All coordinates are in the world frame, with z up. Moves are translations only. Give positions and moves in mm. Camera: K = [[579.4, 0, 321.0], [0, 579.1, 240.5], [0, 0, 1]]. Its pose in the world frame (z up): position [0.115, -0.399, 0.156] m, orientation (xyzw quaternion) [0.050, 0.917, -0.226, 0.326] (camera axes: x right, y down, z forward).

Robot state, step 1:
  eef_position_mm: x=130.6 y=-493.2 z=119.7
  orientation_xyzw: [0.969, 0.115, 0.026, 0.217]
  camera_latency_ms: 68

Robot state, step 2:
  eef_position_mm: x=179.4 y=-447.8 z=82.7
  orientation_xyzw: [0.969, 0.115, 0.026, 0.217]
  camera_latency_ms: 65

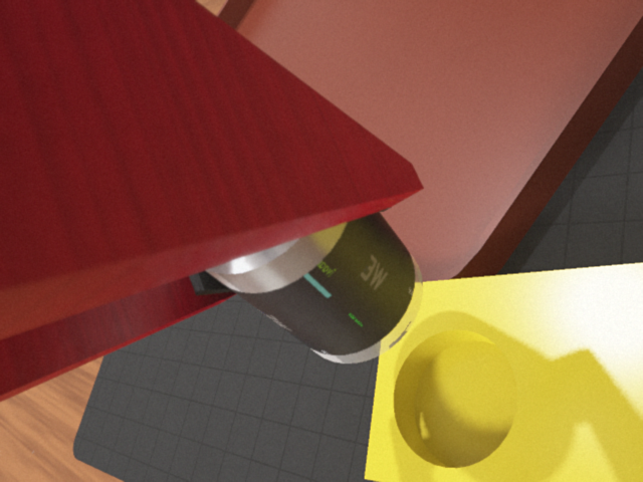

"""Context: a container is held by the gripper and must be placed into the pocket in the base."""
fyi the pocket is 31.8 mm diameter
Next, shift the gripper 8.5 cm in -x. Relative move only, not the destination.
x=-85.0 y=0.0 z=0.0
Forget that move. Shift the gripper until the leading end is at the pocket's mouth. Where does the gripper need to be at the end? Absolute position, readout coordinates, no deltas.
x=172.6 y=-432.1 z=55.5
